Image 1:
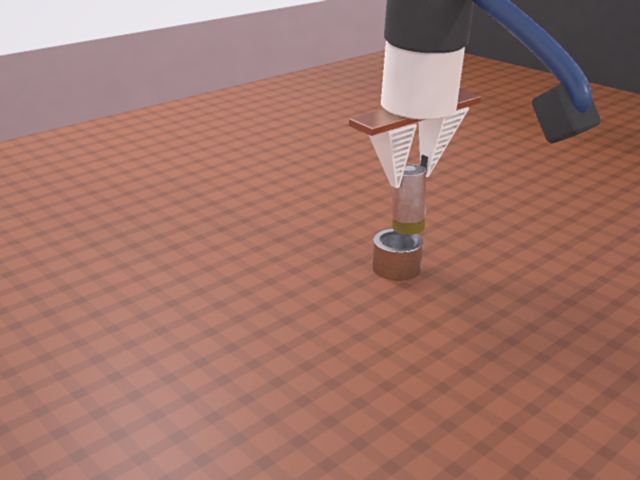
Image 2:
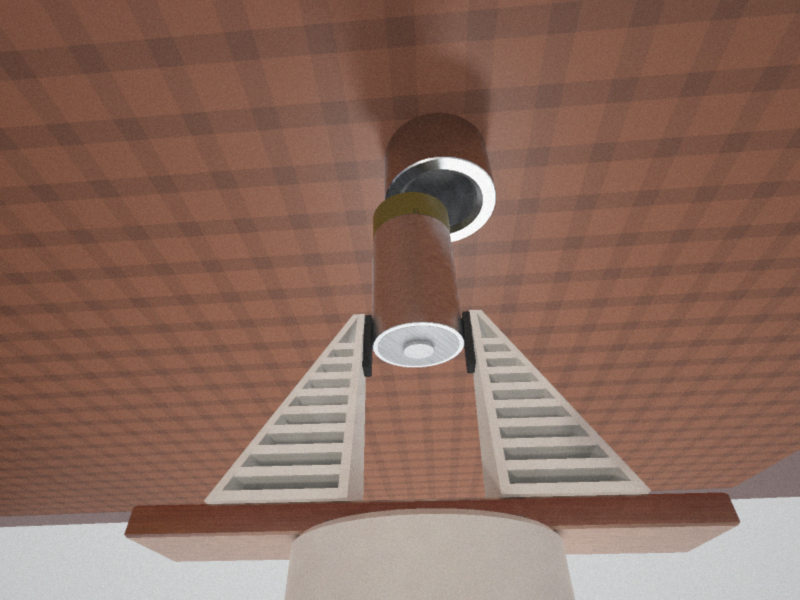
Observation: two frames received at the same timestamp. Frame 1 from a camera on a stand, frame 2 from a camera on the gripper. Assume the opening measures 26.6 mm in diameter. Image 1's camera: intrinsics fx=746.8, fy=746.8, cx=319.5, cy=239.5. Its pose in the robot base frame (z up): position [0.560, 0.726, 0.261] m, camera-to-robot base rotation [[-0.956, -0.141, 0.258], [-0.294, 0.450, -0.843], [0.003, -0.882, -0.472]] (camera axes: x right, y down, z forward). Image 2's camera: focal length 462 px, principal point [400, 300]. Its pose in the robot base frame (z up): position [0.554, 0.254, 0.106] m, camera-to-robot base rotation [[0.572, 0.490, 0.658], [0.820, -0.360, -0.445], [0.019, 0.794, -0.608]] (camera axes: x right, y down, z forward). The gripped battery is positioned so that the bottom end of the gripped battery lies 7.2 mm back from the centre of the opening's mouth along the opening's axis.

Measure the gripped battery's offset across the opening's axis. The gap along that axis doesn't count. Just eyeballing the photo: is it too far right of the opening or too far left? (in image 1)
It's too far right.
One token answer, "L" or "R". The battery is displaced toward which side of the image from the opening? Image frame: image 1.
R
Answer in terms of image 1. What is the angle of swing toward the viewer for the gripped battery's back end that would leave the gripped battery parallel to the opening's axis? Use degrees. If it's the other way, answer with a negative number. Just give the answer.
1
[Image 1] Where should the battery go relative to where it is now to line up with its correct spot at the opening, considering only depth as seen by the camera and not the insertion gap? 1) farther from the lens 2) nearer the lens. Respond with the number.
2
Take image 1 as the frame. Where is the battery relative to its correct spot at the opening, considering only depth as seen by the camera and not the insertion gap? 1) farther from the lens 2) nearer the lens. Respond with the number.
1
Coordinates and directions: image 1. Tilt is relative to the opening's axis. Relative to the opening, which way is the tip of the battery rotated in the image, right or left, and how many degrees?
Right, 3 degrees
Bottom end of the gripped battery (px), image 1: [408, 227]
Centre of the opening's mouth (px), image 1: [398, 239]
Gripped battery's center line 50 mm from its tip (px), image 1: [409, 169]
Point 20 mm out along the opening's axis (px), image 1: [399, 217]
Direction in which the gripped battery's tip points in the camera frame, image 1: [0.04, 0.90, 0.44]
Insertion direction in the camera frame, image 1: [0.00, 0.88, 0.47]
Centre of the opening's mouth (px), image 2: [440, 204]
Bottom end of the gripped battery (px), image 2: [410, 219]
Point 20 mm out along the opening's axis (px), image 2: [444, 245]
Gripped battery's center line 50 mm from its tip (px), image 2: [418, 347]
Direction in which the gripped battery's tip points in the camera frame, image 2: [-0.03, -0.82, 0.57]
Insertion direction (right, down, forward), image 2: [-0.02, -0.79, 0.61]
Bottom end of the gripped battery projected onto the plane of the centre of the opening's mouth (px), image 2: [409, 205]
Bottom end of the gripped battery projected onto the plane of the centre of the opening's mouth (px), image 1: [407, 235]
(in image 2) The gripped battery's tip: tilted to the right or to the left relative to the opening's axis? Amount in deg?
Left, 1°
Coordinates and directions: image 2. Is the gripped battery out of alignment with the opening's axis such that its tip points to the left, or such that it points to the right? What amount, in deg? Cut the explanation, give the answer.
Left, 1°
